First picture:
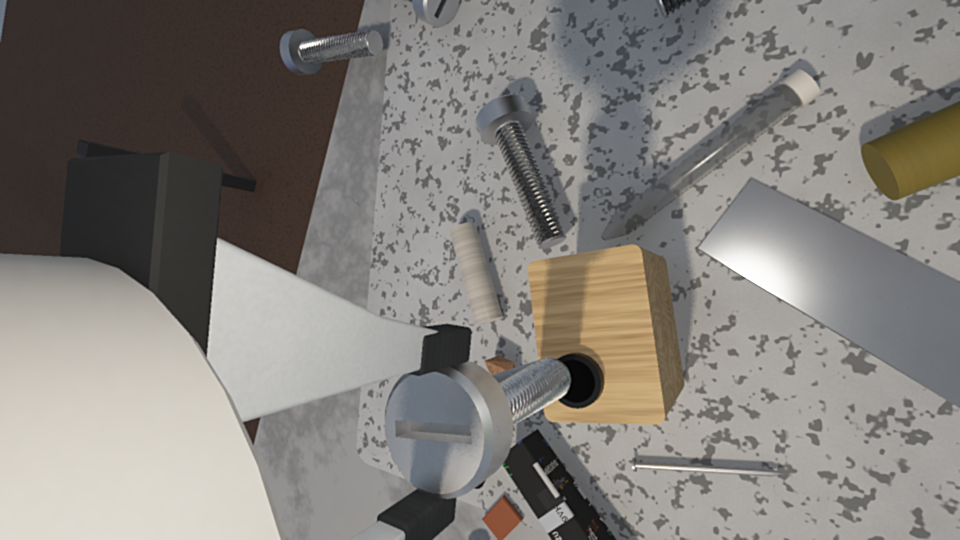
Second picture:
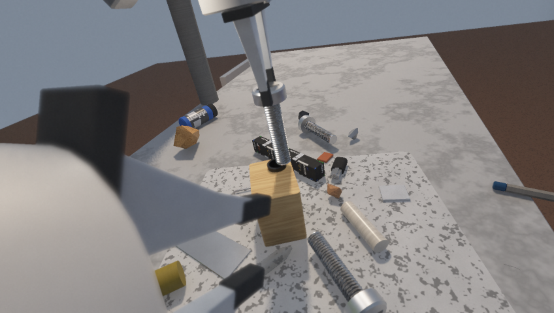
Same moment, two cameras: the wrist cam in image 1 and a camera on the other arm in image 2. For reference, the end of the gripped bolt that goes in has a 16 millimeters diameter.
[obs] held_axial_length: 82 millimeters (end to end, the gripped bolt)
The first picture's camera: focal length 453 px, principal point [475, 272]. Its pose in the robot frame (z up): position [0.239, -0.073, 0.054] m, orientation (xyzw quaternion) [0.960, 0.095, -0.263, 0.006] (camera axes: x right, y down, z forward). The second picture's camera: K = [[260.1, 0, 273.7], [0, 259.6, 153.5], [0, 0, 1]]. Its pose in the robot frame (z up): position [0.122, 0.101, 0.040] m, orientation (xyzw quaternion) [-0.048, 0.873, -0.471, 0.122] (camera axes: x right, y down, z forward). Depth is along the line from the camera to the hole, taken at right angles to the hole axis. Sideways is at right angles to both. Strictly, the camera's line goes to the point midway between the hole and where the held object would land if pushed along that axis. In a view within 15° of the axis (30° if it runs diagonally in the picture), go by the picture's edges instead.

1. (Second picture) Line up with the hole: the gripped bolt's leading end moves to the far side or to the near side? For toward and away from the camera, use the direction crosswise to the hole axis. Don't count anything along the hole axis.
far side

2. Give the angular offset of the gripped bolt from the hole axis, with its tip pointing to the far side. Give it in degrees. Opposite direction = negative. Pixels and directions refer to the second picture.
1

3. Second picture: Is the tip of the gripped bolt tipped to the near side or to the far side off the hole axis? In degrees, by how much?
far side, 1°

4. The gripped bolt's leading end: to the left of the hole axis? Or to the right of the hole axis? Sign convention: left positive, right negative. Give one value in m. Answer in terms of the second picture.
-0.0081

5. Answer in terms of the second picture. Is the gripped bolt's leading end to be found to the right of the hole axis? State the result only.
yes

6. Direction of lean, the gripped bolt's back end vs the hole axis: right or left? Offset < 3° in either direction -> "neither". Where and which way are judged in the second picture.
neither
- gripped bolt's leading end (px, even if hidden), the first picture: [551, 377]
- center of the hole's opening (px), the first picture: [573, 381]
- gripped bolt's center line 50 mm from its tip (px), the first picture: [493, 403]
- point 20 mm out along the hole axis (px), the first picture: [555, 391]
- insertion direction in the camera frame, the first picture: [0.51, 0.04, 0.86]
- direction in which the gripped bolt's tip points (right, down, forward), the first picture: [0.48, 0.05, 0.87]
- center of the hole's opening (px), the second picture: [276, 163]
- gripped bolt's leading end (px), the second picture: [283, 161]
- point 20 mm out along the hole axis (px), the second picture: [273, 147]
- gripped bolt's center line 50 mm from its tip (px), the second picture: [274, 118]
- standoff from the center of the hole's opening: 0.0020 m
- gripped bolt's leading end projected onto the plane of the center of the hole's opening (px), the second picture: [283, 162]
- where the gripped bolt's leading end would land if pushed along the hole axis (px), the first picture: [553, 377]
